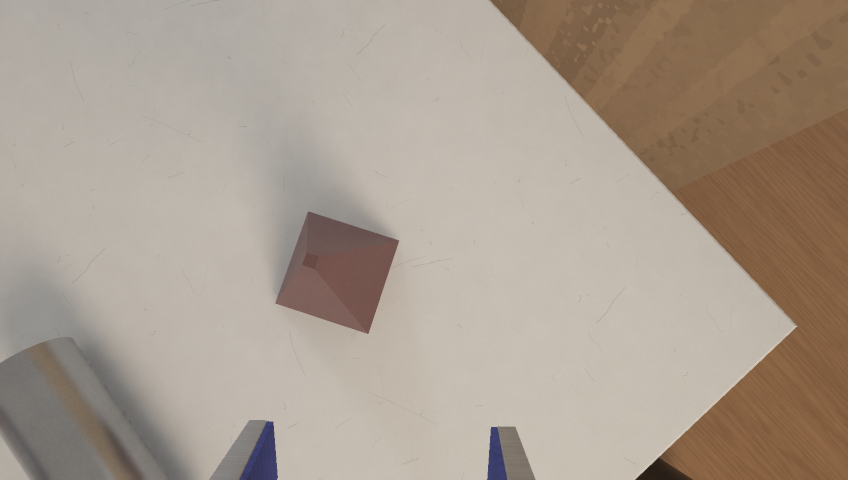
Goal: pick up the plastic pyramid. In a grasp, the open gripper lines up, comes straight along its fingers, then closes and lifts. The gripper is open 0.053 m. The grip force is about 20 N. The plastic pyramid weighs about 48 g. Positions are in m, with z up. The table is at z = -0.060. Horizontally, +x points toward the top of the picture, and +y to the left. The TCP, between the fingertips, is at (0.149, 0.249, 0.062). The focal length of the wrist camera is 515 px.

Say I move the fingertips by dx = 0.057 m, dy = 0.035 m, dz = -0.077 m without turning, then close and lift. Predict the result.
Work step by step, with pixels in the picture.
Open fingertips: (250, 253) and (378, 256)
Their height above the table: 0.045 m
Way in: clear.
The fingers overlap it by 0.017 m from their tips.
Width at the pads: 0.020 m
Once gripped, the pads press on it about 25° from head-on.
Weight: about 48 g
Center of mass: (331, 269)
The pads can hold that.
Answer: It's held firmly, and lifts cleanly.

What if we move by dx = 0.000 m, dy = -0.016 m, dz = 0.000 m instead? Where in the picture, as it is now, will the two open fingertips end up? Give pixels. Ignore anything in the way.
(341, 449) and (554, 454)
